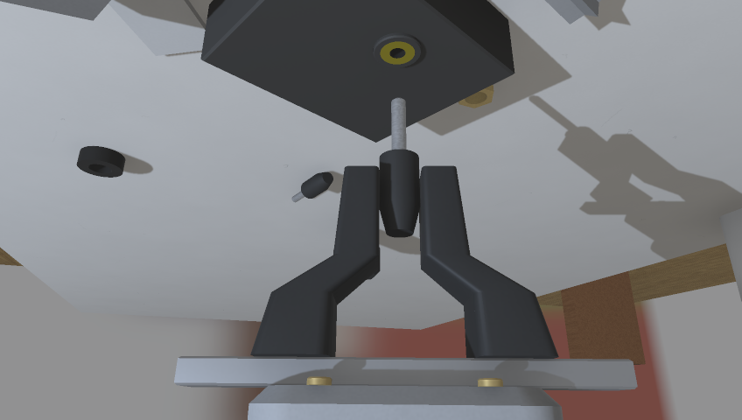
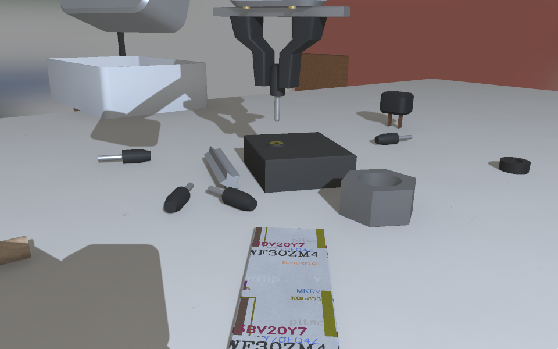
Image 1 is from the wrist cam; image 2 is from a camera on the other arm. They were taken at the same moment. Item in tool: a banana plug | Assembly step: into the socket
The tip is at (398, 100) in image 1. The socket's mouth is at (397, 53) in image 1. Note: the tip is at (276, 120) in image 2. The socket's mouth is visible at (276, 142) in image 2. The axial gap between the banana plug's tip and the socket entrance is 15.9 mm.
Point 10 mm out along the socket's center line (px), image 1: (398, 82)
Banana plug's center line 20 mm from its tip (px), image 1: (399, 165)
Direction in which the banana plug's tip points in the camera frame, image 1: [0.01, -0.93, 0.36]
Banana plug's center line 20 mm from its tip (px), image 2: (277, 92)
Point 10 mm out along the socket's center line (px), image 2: (276, 129)
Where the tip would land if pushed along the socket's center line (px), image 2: (276, 142)
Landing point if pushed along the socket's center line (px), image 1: (397, 53)
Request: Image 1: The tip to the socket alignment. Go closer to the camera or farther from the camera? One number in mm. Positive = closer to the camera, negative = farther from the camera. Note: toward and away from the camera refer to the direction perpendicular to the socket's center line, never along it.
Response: 0.1
